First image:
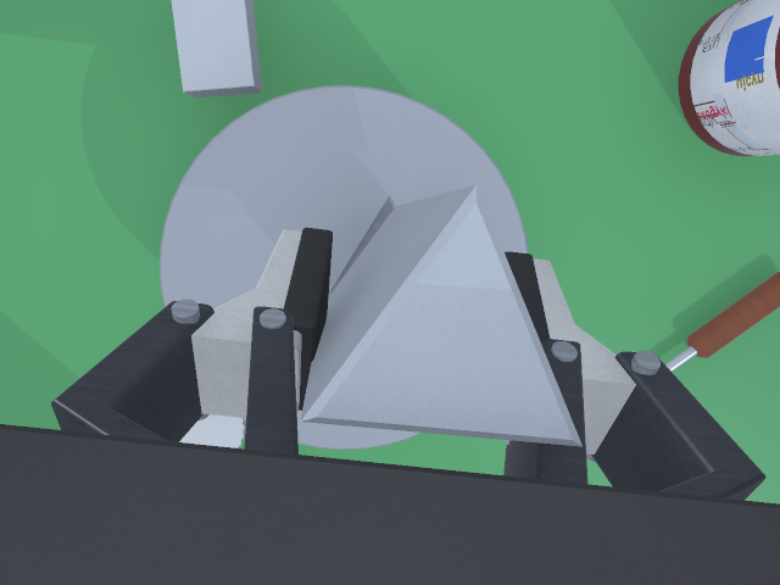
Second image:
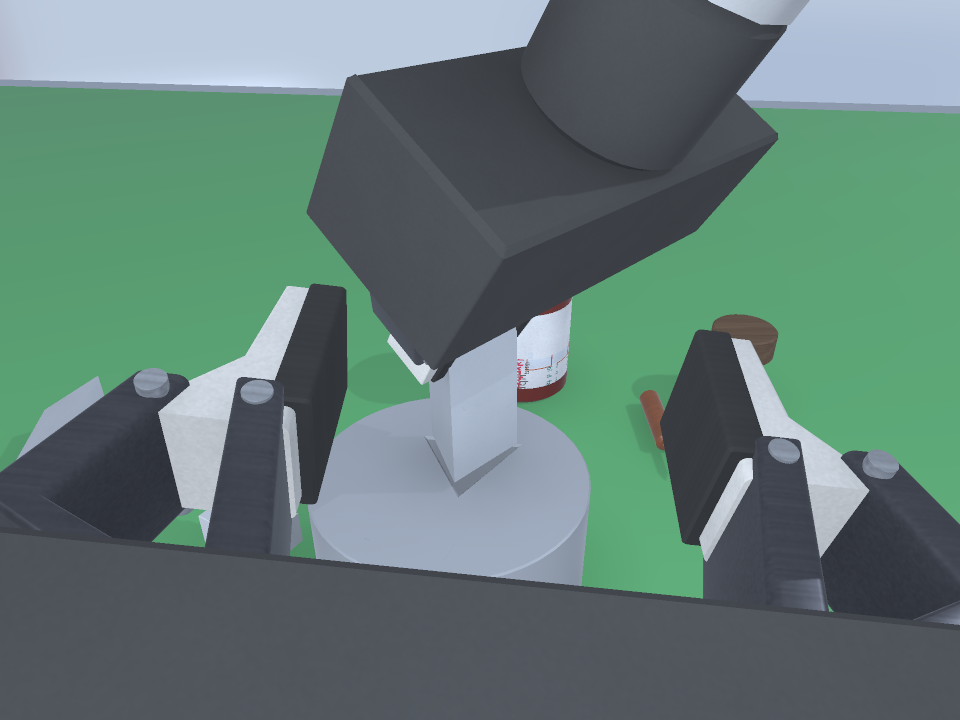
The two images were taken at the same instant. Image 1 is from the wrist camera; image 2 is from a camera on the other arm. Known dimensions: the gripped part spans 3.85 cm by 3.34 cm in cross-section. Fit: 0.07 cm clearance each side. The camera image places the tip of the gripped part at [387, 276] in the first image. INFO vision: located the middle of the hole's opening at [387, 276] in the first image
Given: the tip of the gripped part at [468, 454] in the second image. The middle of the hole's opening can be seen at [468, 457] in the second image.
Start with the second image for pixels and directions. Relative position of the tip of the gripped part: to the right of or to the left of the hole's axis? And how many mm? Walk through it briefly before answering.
Tip at [468, 454], hole at [468, 457]
Gap along the axis ≈ 1.6 mm
Pushed straight in, it lands at [468, 457]
Its miss has a component of 0.0 px to the right
Scale that way ≈ 2.32 px/mm
Offset = 0.0 / 2.32 = 0.0 mm
Answer: 0.0 mm
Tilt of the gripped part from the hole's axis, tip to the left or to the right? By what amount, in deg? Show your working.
Tip at [468, 454]
30 mm back along its center line: [465, 393]
If it were straight, that would be at [467, 396]
The difference has a component of 1.6 px to the left
At about 2.44 px/mm, that's 1.6 / 2.44 = 0.7 mm
Its back end leans asin(0.7 / 30) = 1° that way, so its tip points to the right
Answer: right, 1°
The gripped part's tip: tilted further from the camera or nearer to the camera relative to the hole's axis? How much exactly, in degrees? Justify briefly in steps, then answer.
If it were straight, the gripped part would be seen about 52° from end-on
It's seen about 57° from end-on
Its back end leans 57 - 52 = 5° further from the camera, so its tip points nearer to the camera
Answer: nearer, 5°
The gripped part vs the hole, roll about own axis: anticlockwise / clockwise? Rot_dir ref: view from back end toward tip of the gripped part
clockwise
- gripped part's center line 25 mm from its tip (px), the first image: [394, 284]
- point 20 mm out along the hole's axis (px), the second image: [467, 420]
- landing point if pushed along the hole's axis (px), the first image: [387, 276]
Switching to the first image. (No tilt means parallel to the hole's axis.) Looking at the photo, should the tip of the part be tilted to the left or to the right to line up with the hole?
To the right.
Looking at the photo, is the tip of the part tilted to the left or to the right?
To the left.
